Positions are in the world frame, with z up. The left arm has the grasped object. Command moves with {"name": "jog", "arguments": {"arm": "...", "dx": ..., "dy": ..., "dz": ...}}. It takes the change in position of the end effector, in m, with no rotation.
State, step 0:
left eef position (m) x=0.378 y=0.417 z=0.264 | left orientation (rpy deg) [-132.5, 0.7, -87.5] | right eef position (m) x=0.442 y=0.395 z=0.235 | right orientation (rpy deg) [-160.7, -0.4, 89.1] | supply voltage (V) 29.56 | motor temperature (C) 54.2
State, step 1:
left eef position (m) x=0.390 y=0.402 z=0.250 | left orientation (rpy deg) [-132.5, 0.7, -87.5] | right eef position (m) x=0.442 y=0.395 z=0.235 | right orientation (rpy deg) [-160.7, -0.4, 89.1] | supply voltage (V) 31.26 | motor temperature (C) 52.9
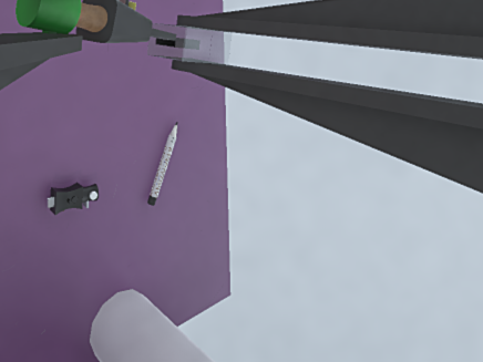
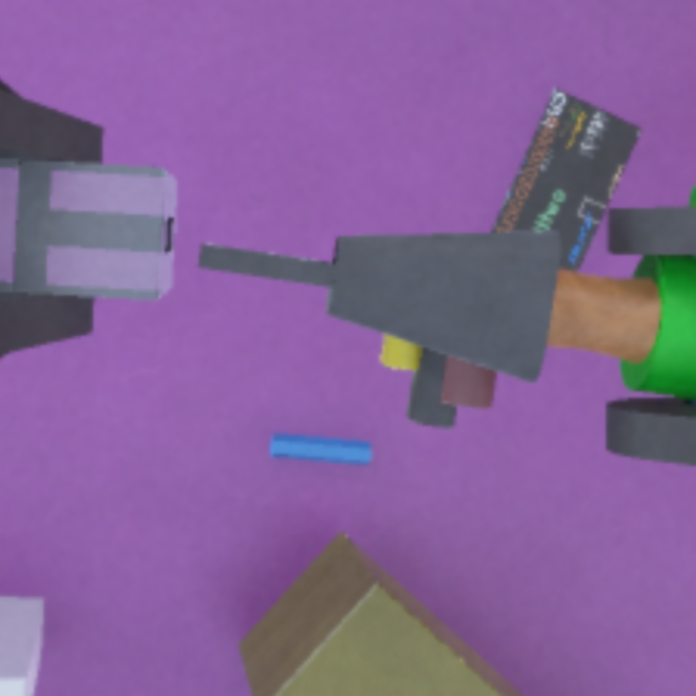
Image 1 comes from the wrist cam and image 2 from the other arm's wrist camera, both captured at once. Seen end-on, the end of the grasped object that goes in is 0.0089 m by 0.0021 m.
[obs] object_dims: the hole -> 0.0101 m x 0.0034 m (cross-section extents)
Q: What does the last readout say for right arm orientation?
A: [-160.7, -0.4, 89.1]

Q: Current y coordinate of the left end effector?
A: 0.402 m
